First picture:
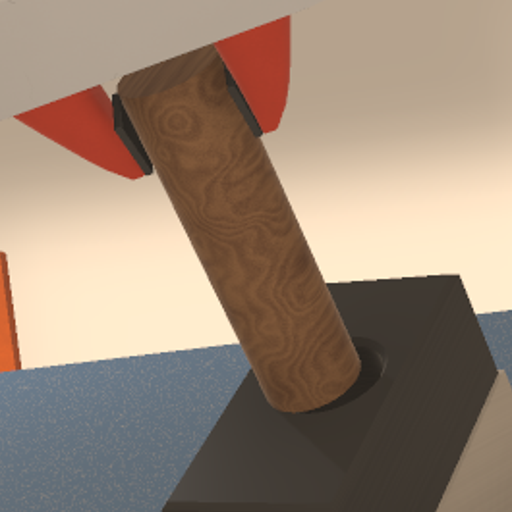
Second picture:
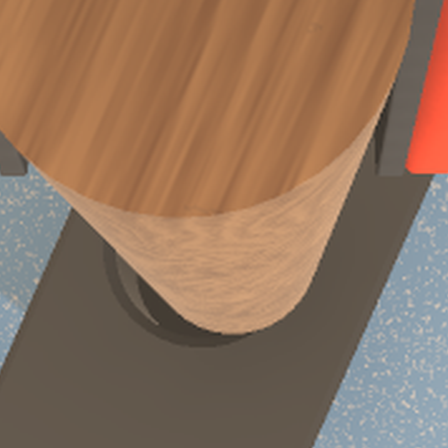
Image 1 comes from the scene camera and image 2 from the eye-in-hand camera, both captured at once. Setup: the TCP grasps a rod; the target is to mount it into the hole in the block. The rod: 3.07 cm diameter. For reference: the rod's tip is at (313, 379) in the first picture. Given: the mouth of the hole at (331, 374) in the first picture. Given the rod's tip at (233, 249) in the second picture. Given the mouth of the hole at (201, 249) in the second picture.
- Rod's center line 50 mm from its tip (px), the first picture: (251, 247)

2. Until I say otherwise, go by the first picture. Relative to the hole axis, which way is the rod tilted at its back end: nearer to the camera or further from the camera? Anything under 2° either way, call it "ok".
ok

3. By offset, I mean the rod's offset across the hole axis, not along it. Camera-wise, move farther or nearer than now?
Nearer

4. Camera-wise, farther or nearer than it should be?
Farther
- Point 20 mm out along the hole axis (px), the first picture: (307, 322)
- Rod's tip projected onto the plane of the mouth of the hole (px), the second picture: (233, 249)
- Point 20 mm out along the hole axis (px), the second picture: (193, 229)
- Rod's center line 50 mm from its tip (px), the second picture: (221, 188)
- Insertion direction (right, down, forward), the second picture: [0.00, -0.02, 1.00]
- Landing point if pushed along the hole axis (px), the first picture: (313, 379)

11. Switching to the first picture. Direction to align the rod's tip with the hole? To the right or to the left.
Right
